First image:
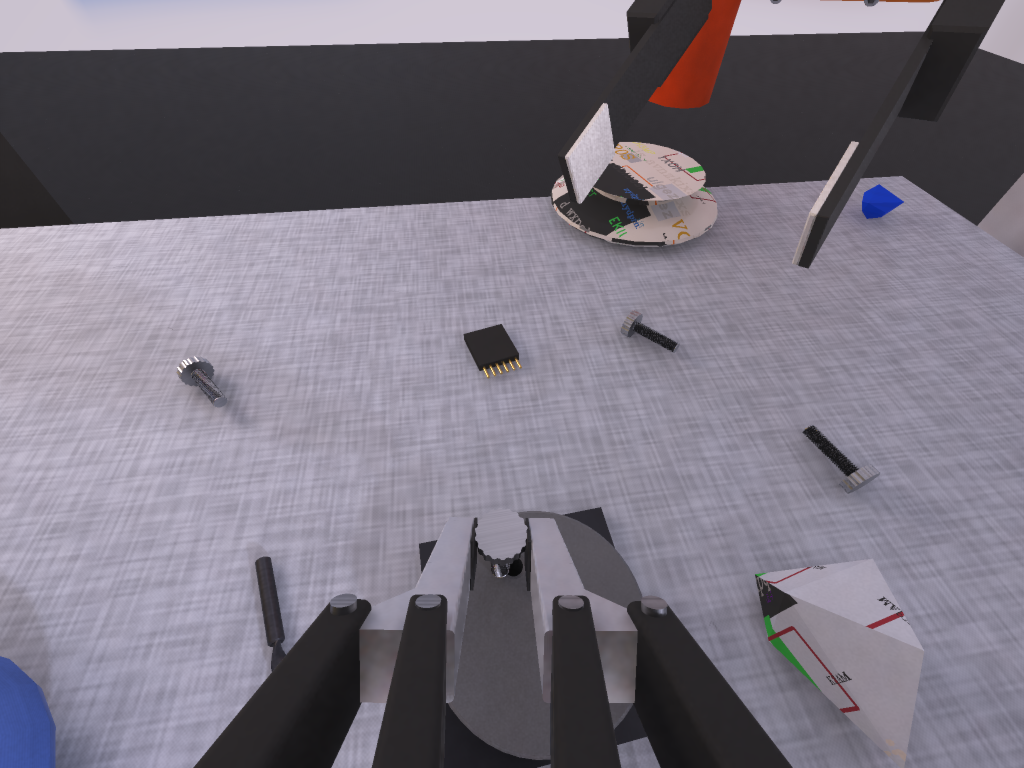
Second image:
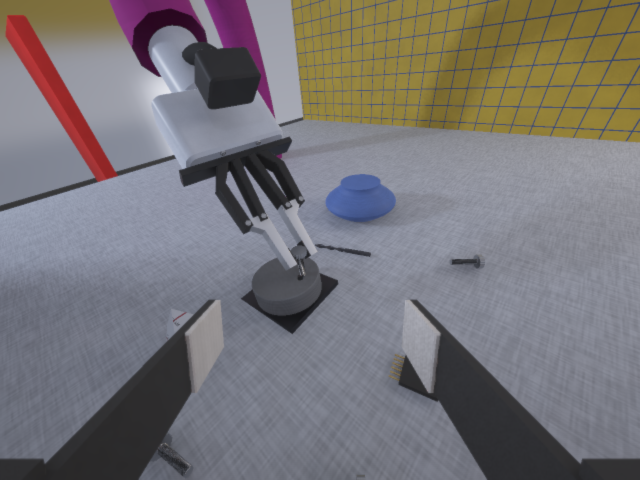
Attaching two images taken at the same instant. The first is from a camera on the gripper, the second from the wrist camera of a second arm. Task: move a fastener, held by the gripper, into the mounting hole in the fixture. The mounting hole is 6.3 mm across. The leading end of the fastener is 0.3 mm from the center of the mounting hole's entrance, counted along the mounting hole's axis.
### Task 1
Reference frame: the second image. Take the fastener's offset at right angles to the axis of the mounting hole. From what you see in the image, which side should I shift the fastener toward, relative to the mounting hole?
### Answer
The left
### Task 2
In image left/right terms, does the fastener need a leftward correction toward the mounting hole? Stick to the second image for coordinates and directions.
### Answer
Yes
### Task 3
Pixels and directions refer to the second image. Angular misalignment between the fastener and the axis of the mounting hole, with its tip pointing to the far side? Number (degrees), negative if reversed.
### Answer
3.5
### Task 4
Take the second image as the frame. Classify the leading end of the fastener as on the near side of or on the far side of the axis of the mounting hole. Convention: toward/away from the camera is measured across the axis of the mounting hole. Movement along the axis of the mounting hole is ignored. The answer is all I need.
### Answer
far side
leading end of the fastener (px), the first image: [500, 568]
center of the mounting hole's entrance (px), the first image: [513, 565]
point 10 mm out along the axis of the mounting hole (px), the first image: [514, 556]
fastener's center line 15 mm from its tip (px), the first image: [500, 552]
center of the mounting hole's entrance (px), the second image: [300, 277]
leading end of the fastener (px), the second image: [303, 274]
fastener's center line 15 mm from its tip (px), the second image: [300, 262]
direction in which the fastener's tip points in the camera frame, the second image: [0.12, 0.79, 0.60]
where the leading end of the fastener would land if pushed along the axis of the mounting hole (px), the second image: [303, 274]
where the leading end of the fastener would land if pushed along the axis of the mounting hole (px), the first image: [500, 568]
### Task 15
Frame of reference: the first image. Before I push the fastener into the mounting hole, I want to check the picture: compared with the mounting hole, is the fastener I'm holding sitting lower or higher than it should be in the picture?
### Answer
lower
